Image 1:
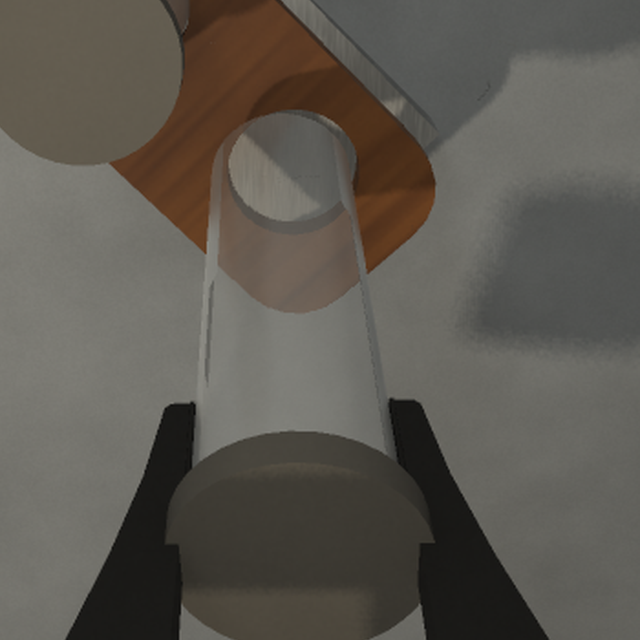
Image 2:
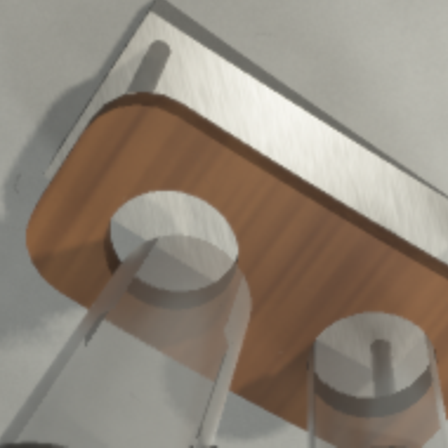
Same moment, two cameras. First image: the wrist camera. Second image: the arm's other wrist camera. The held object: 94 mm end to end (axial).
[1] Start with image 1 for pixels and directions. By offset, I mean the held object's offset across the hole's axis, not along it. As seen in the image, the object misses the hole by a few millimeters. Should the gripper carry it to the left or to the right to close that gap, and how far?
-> To the right, 2 mm
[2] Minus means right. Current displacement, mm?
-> 2 mm
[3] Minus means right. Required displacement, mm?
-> -2 mm
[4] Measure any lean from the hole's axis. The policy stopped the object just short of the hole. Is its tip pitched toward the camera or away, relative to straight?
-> Its tip is pitched toward the camera.
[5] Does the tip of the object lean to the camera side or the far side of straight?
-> It leans to the camera side, by 10.0°.
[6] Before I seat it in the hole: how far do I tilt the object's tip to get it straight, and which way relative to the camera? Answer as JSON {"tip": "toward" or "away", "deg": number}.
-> {"tip": "away", "deg": 10.0}
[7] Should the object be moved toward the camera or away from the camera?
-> away from the camera
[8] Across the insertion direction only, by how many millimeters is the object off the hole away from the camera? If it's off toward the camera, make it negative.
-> -4 mm
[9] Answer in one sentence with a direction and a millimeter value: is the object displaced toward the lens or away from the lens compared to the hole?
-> It is displaced 4 mm toward the lens.
